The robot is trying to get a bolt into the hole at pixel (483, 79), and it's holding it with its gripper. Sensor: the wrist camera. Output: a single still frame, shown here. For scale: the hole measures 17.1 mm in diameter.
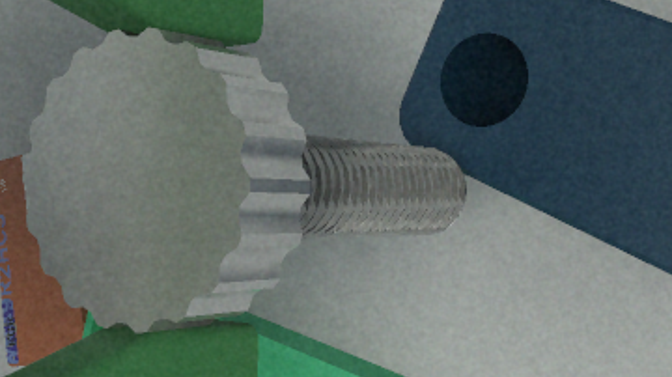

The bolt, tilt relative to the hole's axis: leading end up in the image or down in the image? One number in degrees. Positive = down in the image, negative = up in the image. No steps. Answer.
-1
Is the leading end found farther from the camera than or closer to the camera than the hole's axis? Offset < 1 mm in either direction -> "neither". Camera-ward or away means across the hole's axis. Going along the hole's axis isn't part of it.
Farther
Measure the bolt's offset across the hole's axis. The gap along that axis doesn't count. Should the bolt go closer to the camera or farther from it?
Closer
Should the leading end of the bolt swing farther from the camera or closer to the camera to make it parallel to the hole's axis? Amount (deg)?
Farther, 1°
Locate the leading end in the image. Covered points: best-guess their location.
[428, 191]
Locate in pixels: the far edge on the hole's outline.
[440, 74]
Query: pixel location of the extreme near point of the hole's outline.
[527, 85]
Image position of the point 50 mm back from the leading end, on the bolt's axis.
[267, 185]
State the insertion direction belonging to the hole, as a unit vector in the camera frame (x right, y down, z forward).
[0.59, 0.03, 0.80]
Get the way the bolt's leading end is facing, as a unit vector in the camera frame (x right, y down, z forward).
[0.61, 0.02, 0.79]
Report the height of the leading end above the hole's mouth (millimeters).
6.7 mm
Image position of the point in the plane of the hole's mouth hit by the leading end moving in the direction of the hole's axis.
[444, 192]
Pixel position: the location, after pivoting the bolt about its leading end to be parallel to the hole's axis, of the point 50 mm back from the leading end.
[274, 181]
